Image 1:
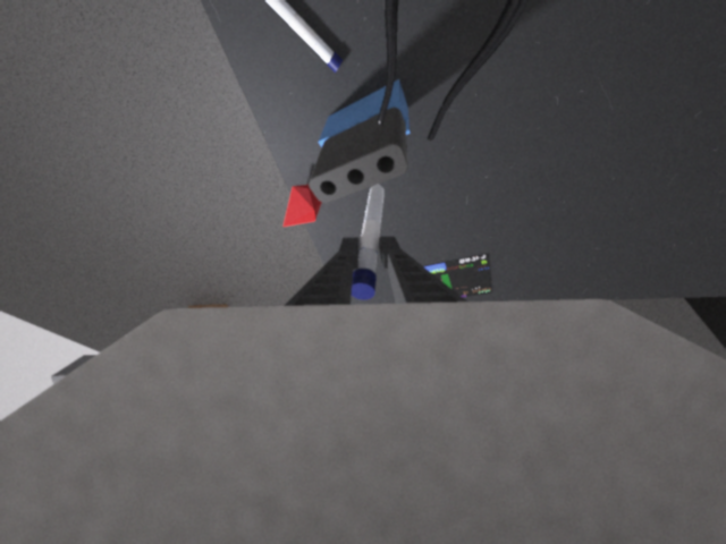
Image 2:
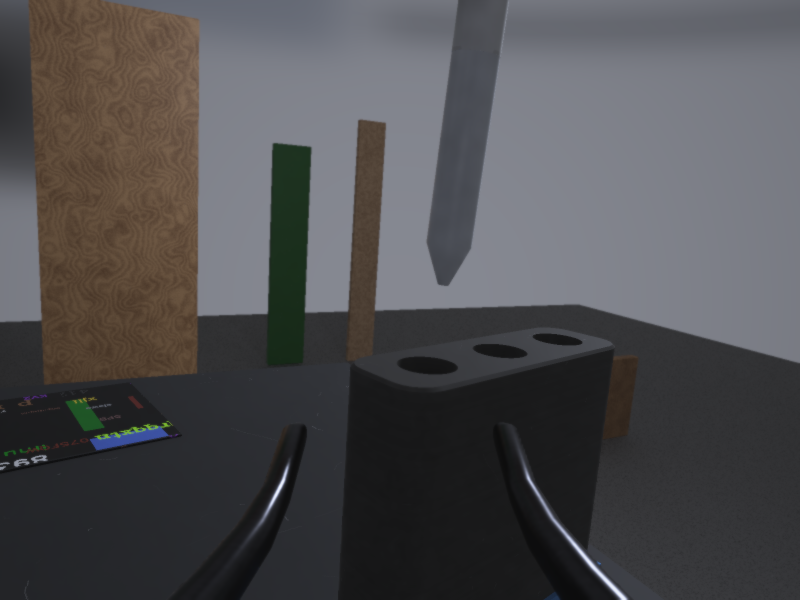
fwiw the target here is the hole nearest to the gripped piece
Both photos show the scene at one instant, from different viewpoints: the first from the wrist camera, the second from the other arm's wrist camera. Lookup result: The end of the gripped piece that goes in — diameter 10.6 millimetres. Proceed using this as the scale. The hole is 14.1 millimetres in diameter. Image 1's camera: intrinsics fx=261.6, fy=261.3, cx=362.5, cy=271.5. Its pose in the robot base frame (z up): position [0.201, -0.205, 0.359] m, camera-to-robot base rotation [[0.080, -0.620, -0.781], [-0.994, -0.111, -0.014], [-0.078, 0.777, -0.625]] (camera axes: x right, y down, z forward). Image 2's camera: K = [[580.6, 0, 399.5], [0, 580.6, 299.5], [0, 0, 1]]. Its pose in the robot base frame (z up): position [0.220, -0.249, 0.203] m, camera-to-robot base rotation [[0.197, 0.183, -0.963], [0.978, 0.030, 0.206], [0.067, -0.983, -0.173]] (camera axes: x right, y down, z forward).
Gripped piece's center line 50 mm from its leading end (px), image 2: (474, 60)
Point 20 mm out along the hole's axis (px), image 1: (385, 179)
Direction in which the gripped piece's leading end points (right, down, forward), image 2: [-0.12, 0.97, 0.23]
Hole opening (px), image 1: (385, 164)
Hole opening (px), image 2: (427, 365)
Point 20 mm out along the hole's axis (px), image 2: (434, 278)
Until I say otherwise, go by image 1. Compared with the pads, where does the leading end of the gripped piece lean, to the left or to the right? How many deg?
Right, 7°
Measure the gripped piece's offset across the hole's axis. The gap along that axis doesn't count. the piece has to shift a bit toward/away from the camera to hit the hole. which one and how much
toward, 6.9 mm
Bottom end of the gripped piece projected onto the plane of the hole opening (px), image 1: (378, 172)
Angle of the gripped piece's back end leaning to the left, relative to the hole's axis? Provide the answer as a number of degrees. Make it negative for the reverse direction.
2
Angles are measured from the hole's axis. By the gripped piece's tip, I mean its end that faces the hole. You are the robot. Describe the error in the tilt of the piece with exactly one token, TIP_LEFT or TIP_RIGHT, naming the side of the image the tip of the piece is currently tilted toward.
TIP_RIGHT
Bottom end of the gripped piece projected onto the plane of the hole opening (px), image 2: (437, 356)
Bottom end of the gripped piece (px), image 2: (443, 284)
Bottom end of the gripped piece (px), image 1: (378, 185)
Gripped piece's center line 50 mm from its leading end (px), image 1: (372, 225)
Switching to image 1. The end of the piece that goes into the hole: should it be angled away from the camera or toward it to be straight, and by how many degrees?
Toward the camera, 4°
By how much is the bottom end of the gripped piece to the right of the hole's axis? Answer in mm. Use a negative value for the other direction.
-4.9
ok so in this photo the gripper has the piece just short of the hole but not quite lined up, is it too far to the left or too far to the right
too far to the left
